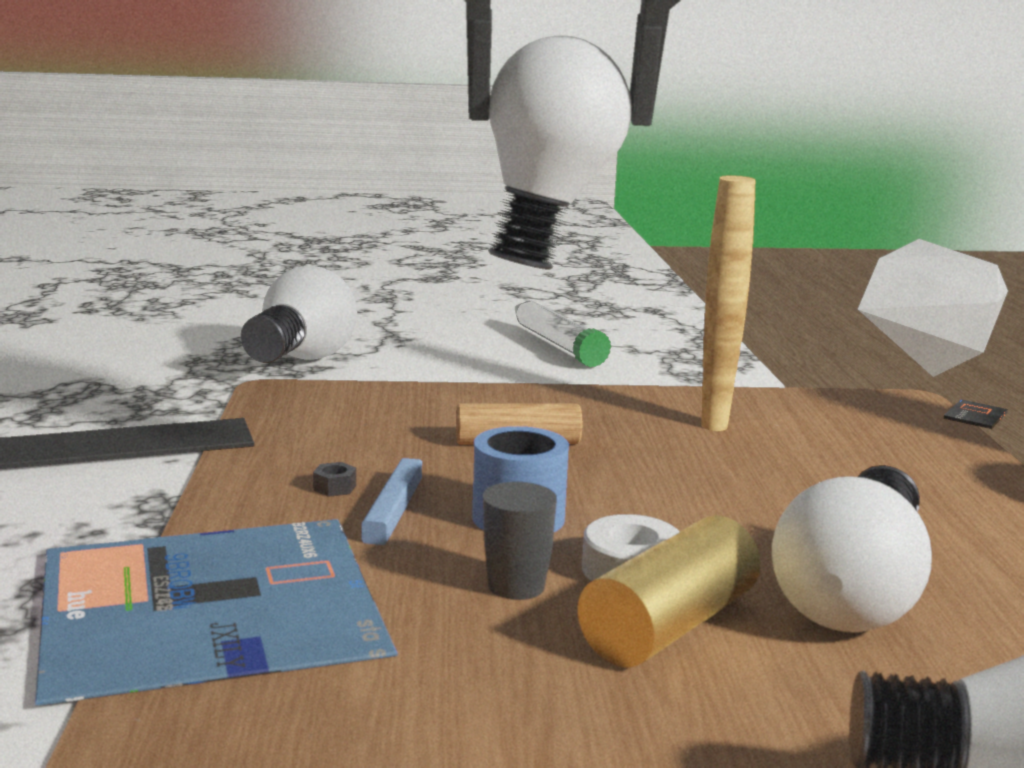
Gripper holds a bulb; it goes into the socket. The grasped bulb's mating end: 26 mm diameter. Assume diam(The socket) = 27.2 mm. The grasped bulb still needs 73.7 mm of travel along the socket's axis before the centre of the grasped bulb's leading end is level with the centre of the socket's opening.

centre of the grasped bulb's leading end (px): [519, 261]
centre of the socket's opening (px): [521, 442]
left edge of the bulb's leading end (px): [489, 253]
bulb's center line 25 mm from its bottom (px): [537, 195]
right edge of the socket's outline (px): [555, 444]
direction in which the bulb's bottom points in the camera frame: [-0.25, 0.95, 0.18]
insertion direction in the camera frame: [-0.03, 0.95, 0.32]
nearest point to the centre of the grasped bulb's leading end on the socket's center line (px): [528, 259]
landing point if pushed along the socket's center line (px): [512, 446]

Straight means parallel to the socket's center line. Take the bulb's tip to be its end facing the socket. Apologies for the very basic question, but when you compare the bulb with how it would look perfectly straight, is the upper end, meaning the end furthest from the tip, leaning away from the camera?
Yes

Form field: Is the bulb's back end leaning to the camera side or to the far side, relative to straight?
The back end leans 8° to the far side.

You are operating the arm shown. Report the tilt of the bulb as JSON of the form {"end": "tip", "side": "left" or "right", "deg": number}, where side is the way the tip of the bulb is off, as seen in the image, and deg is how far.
{"end": "tip", "side": "left", "deg": 13}

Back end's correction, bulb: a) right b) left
b

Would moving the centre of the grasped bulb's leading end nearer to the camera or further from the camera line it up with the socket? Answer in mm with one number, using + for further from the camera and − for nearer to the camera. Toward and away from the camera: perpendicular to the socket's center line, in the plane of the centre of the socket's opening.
4.0

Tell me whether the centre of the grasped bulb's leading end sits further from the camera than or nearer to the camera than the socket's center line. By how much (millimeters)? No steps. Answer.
4.0 mm nearer
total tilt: 15°
